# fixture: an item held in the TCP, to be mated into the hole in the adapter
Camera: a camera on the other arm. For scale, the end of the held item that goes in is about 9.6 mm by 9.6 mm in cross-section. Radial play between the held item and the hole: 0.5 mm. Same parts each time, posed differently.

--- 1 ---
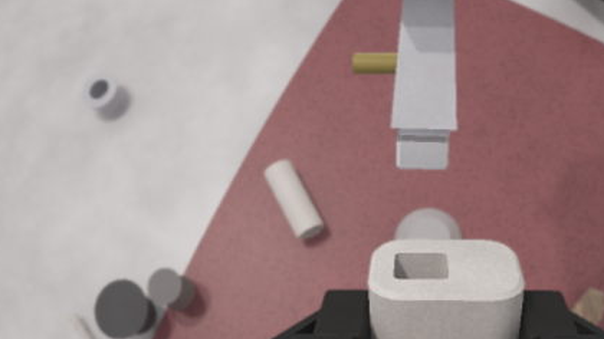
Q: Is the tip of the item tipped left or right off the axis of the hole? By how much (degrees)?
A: 2° left
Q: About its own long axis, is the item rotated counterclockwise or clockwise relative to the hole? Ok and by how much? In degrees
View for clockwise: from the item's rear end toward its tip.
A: 1° counterclockwise
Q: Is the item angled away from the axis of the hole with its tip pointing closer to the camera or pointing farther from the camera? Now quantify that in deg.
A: 2° closer
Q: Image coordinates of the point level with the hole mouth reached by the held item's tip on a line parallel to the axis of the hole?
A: [421, 241]

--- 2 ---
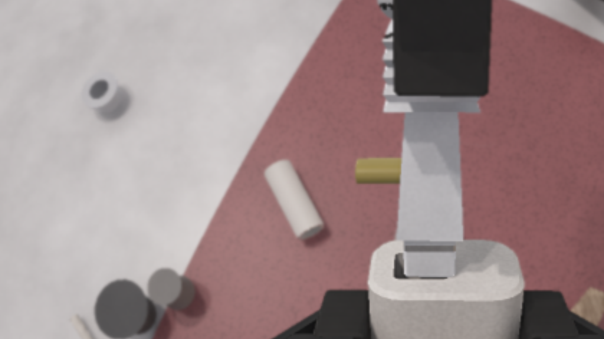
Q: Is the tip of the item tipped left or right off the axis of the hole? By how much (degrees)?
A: 0°
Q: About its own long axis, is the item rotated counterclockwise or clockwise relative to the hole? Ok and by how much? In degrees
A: 0°
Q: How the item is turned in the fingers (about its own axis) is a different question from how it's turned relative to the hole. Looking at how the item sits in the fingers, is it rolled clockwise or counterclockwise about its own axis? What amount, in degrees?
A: 0°
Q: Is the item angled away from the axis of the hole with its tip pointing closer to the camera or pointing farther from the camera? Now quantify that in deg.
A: 0°
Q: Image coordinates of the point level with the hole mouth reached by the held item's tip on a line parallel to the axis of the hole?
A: [429, 265]

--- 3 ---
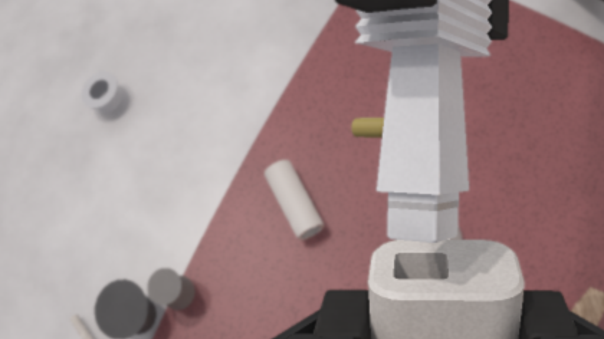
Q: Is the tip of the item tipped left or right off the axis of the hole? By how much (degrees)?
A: 1° left
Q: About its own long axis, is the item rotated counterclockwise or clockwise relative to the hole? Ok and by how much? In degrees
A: 28° clockwise
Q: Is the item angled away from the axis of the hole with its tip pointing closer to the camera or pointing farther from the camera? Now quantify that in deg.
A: 18° closer
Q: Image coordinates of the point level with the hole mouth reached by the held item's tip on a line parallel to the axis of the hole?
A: [422, 282]

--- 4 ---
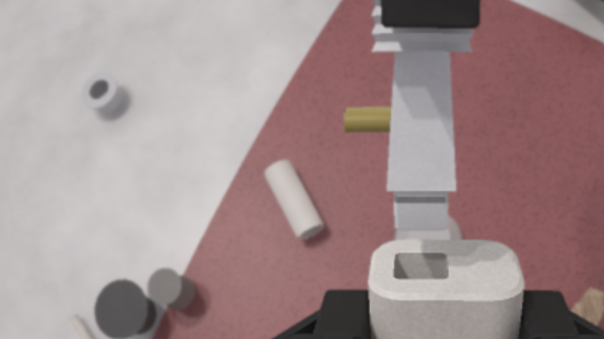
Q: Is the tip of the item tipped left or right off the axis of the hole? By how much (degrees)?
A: 0°
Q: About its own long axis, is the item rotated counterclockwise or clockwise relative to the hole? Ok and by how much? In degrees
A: 0°
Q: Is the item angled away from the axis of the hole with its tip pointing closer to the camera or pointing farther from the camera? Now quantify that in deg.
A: 0°
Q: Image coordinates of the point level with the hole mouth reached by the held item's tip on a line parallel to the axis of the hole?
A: [420, 265]

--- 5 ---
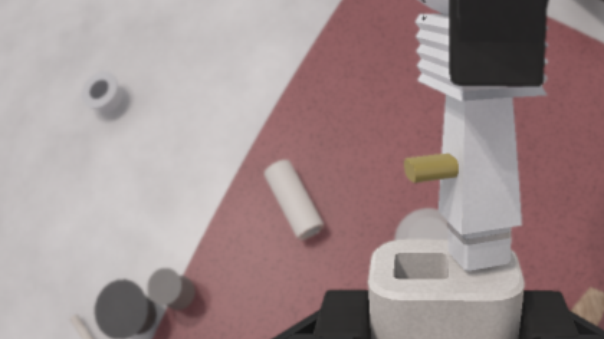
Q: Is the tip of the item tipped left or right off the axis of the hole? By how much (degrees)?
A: 3° right
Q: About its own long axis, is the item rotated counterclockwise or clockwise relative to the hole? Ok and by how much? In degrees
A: 18° counterclockwise
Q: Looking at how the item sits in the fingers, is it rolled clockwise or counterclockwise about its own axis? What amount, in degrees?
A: 18° counterclockwise
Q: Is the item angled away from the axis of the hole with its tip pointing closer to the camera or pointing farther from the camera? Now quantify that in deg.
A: 2° closer
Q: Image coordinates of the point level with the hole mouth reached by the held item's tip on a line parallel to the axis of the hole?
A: [478, 264]

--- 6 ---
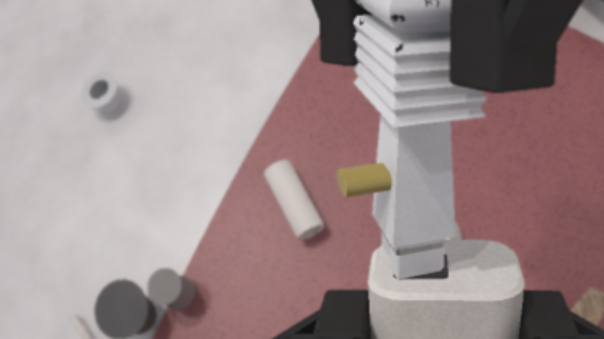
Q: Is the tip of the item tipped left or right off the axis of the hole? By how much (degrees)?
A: 1° left
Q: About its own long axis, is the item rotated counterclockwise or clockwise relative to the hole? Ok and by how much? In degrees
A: 21° counterclockwise
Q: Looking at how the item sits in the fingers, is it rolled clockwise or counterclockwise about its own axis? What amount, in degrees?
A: 20° clockwise
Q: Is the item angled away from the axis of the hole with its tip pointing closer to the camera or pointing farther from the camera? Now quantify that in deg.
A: 6° farther
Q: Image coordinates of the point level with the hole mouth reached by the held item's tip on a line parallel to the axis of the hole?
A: [412, 265]

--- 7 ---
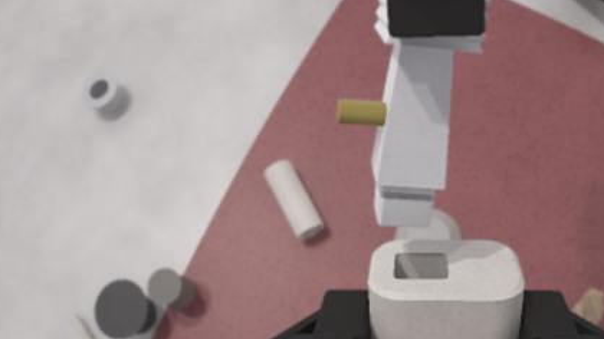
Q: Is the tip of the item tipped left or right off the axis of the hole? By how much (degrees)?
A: 7° left
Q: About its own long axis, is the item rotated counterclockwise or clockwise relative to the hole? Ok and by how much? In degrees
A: 8° counterclockwise
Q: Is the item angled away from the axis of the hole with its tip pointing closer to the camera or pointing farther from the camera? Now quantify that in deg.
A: 1° closer
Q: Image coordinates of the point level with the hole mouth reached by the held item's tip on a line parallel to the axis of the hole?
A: [401, 265]
